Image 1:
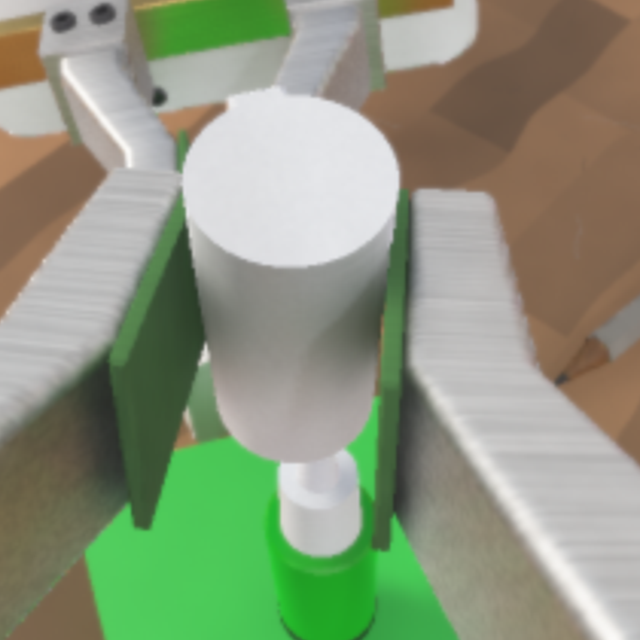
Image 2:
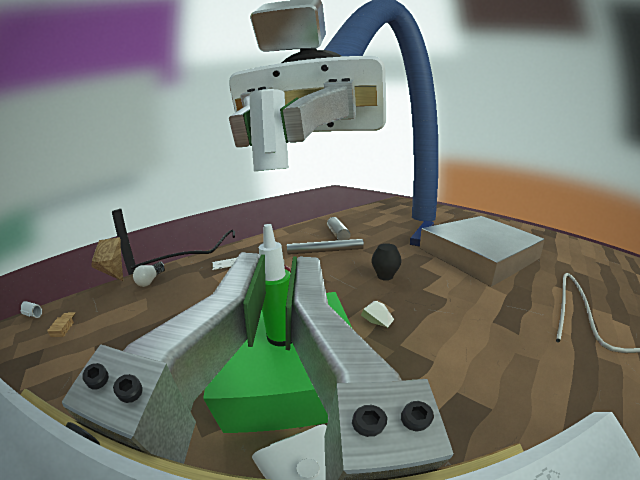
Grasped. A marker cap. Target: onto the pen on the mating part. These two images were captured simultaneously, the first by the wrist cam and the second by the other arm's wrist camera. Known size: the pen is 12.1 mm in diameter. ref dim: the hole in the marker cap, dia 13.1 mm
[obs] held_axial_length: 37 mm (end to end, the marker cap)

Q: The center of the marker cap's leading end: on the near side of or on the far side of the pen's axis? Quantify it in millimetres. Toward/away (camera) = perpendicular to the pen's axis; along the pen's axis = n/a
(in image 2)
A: far side, 7.2 mm

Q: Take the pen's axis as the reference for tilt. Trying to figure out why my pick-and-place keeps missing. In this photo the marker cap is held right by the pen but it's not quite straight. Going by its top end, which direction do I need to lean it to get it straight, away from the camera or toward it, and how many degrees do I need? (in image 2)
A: Toward the camera, 5°

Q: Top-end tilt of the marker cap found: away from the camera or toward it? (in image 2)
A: The top end is tilted 5° away from the camera.

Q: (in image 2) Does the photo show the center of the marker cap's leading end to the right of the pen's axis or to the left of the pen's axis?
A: right

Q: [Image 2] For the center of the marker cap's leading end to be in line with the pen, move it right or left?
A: left

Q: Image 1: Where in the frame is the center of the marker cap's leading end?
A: (294, 392)

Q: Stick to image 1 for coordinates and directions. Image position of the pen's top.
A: (315, 437)

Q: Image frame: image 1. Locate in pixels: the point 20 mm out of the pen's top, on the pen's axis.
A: (311, 352)

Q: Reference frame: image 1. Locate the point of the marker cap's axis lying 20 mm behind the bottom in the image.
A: (292, 293)

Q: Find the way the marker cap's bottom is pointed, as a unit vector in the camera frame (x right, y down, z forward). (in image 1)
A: [-0.12, 0.66, 0.74]

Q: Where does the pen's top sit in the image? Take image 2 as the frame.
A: (267, 225)

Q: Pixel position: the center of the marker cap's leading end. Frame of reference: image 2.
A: (271, 169)

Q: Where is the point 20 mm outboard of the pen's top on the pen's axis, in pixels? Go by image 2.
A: (263, 182)

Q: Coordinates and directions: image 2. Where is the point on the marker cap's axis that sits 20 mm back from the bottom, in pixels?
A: (268, 128)

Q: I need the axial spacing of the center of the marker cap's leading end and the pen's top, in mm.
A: 24.6 mm

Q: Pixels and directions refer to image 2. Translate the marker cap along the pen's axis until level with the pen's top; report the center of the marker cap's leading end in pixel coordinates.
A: (275, 220)

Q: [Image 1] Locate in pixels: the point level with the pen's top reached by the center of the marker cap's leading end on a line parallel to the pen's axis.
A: (303, 493)

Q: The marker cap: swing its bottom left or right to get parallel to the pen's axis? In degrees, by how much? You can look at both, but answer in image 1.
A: right, 1 degree

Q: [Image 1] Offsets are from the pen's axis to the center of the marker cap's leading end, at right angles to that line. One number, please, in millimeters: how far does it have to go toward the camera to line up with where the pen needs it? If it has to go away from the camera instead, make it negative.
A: -8.0 mm

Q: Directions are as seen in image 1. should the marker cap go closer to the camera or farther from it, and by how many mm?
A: farther from the camera, 8.0 mm
